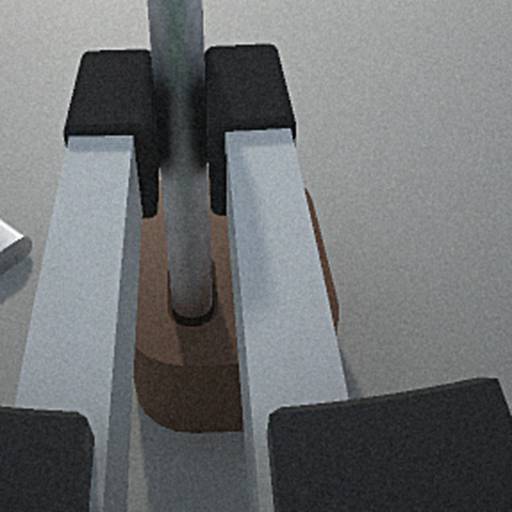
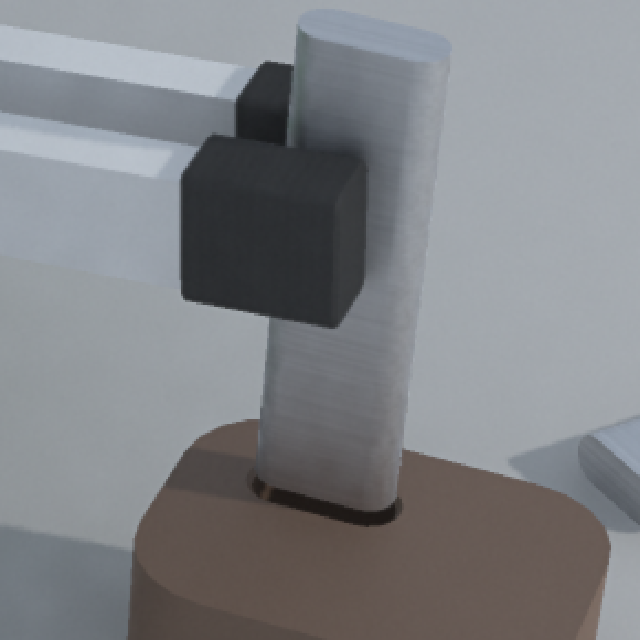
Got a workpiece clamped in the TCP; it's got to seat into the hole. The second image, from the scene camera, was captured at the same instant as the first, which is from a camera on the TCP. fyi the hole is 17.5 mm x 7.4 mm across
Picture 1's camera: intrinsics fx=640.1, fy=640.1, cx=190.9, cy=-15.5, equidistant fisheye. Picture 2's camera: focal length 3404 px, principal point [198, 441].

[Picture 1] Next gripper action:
It's lined up and straight, so guide it straight in.
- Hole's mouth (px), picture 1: [192, 287]
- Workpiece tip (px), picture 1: [191, 281]
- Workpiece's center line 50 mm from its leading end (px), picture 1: [177, 32]
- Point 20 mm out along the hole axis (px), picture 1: [187, 207]
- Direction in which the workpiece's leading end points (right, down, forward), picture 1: [0.04, 0.93, 0.36]
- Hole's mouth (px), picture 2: [324, 492]
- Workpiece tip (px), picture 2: [325, 481]
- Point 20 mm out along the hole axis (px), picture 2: [339, 352]
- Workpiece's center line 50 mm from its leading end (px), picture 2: [366, 112]
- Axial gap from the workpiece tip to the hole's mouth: 1.6 mm
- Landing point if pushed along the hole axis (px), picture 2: [324, 492]
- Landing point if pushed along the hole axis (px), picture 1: [192, 287]
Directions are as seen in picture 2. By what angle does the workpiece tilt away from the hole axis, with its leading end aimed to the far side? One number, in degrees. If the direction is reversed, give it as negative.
0
